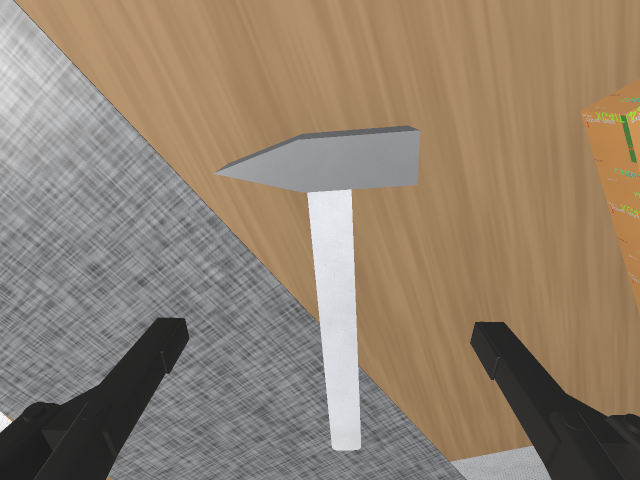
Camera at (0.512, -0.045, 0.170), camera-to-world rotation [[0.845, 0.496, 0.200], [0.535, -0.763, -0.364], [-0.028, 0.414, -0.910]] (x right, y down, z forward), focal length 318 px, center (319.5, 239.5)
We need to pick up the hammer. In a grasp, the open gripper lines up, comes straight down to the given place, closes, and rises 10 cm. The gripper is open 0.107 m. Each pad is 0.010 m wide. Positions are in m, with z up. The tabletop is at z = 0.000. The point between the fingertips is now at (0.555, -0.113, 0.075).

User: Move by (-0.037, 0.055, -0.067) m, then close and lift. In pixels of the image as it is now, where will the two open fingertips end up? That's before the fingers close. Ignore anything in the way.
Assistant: (216, 128) and (438, 127)

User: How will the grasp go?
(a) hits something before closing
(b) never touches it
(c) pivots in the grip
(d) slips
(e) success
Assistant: d
